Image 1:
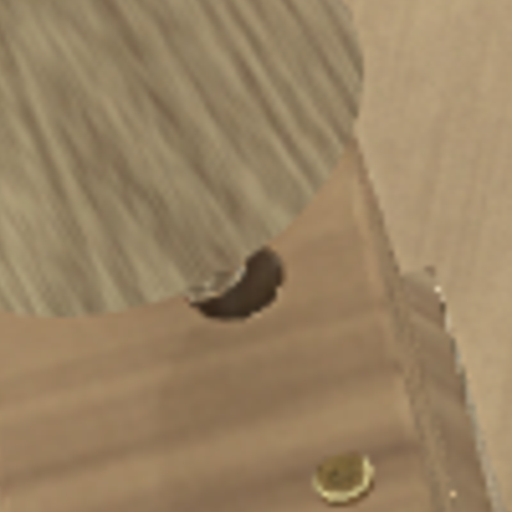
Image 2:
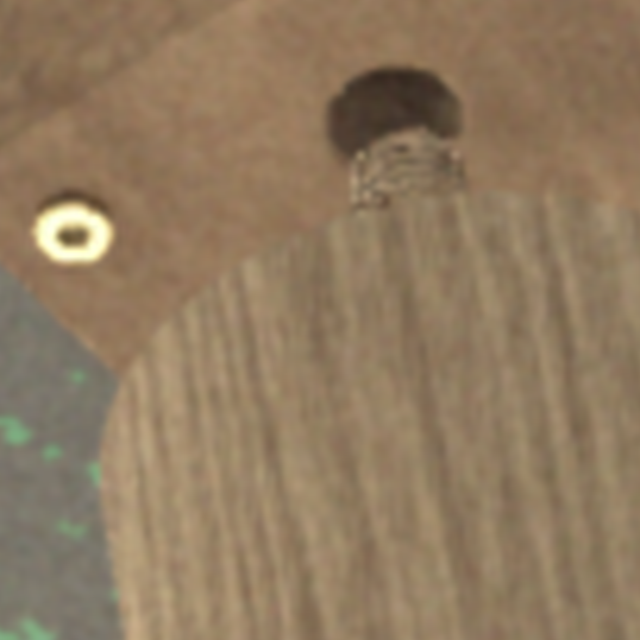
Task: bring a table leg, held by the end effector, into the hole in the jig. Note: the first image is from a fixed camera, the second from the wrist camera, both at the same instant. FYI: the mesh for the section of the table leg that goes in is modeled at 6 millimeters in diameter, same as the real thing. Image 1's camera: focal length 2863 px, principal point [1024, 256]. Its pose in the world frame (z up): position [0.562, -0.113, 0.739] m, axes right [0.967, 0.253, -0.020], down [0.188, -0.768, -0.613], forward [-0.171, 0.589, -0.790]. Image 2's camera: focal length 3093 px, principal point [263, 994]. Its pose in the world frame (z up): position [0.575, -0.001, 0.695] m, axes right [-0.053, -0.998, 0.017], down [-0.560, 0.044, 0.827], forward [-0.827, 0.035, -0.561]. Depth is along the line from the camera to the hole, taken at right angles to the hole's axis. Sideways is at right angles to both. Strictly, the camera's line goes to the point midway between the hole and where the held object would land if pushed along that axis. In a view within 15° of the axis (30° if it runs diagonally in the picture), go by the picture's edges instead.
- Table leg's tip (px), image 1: [208, 267]
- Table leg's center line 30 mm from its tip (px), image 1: [61, 7]
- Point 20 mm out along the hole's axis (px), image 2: [412, 412]
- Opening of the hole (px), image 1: [235, 281]
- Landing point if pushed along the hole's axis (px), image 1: [214, 282]
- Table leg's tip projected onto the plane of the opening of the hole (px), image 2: [405, 147]
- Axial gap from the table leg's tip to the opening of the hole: 1.8 mm
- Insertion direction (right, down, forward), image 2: [-0.02, -0.83, 0.56]
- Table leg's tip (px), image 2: [406, 171]
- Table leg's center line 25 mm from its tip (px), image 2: [466, 556]
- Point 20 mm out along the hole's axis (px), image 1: [166, 104]
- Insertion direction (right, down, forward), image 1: [0.02, 0.61, 0.79]

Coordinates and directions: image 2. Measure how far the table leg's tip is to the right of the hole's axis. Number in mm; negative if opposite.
0.4
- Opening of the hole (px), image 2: [395, 124]

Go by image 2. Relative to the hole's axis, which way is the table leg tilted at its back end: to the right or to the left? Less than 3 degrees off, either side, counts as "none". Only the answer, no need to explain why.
Right

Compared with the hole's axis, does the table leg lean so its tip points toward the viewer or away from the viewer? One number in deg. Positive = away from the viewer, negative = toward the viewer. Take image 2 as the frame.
-3
